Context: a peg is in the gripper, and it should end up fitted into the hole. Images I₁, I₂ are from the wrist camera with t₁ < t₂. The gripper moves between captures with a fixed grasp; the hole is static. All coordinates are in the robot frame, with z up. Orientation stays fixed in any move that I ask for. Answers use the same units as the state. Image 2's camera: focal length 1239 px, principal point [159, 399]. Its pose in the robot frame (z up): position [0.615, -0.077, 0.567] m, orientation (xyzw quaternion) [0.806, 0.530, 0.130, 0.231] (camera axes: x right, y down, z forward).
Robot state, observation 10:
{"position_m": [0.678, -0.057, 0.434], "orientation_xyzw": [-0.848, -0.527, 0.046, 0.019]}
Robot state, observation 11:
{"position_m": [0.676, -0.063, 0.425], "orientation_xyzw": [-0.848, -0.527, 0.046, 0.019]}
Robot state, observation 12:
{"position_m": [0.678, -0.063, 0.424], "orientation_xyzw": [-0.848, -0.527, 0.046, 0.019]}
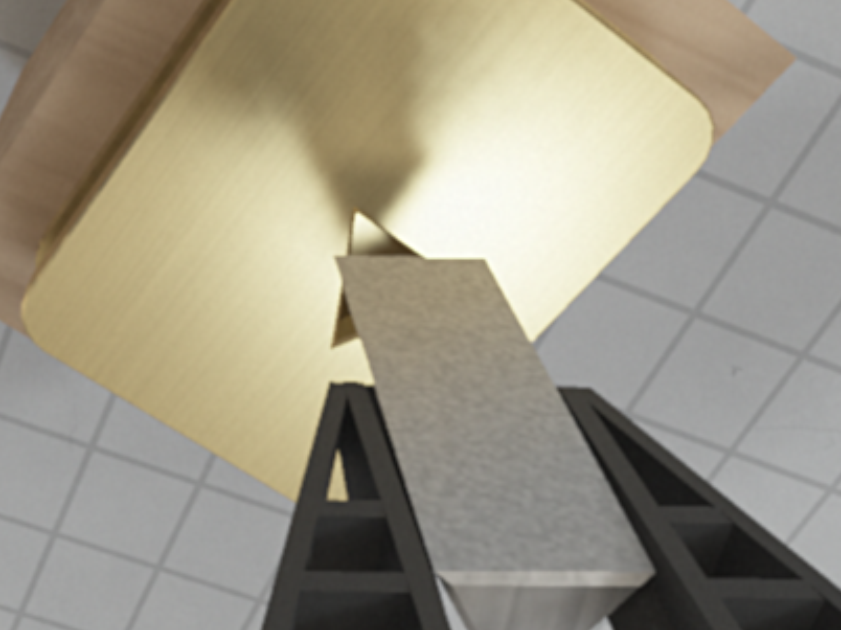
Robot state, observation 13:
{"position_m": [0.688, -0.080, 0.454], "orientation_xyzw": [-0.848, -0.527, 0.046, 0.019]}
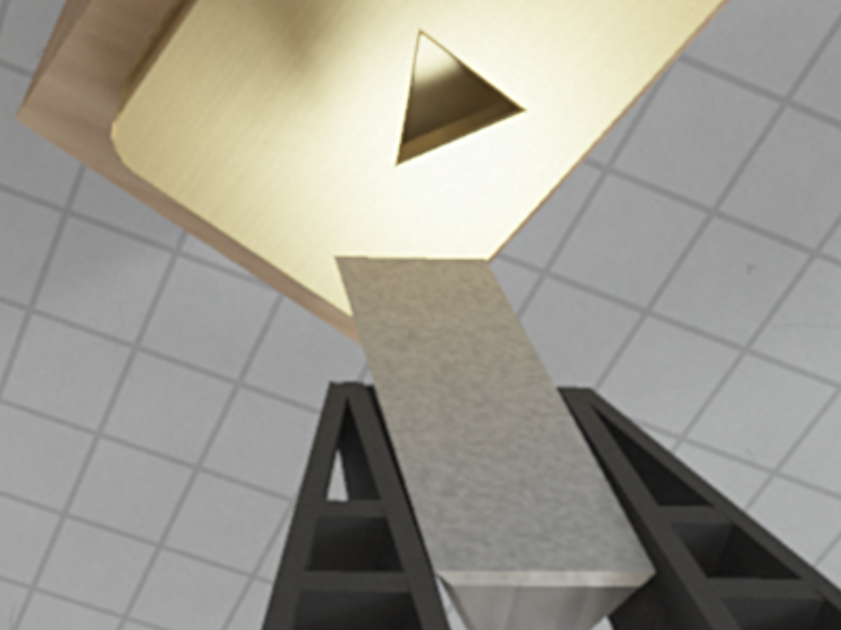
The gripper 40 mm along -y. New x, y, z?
[0.688, -0.120, 0.454]
